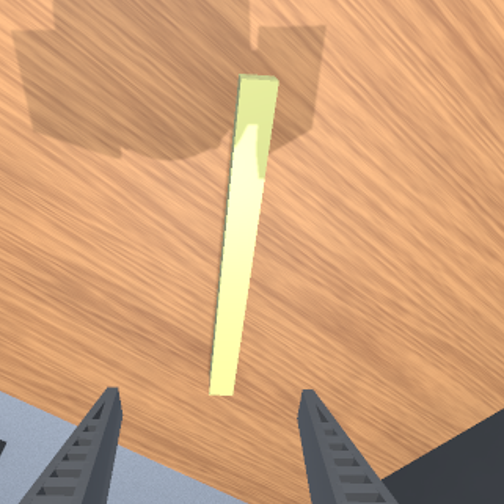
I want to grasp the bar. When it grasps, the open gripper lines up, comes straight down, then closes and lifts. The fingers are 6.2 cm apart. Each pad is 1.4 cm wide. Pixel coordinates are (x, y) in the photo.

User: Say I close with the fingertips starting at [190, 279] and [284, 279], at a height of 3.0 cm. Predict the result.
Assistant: The fingers miss it, and close on air.
